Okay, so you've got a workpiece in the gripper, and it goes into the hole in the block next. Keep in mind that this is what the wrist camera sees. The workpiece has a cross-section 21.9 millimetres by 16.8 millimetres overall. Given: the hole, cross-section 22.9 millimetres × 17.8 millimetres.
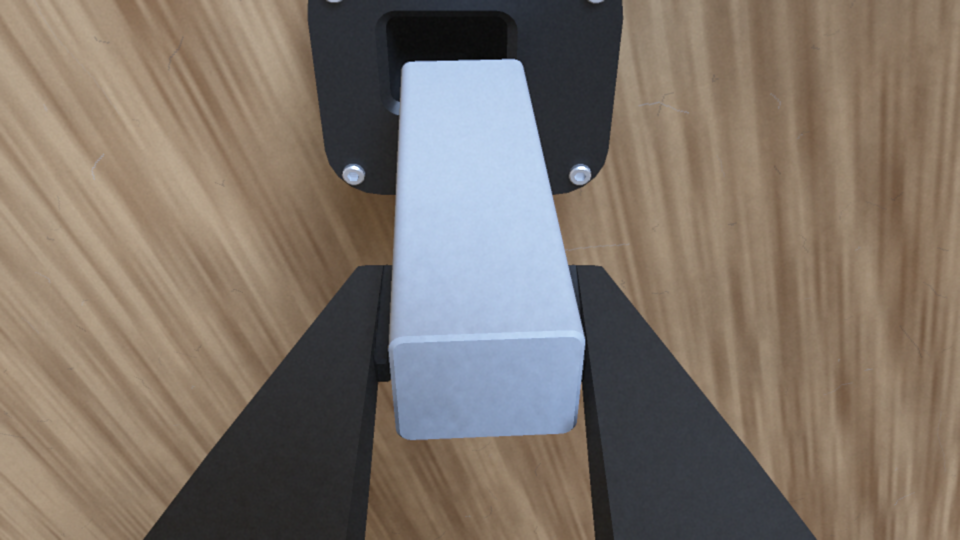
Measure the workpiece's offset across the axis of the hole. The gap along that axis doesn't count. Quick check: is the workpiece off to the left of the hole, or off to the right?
It's off to the right.
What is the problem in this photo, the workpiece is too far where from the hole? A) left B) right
B
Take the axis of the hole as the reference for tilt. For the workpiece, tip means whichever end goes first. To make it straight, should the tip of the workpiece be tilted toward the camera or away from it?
The tip should be tilted 2° toward the camera.
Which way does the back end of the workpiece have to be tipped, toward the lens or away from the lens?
Away from the lens
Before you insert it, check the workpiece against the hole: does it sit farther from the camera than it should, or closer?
Farther
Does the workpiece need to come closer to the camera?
Yes.
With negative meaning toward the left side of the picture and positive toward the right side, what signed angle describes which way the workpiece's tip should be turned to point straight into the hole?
+3°
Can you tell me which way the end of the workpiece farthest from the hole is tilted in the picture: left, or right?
Right
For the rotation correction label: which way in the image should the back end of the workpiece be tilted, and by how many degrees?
Left, 3°
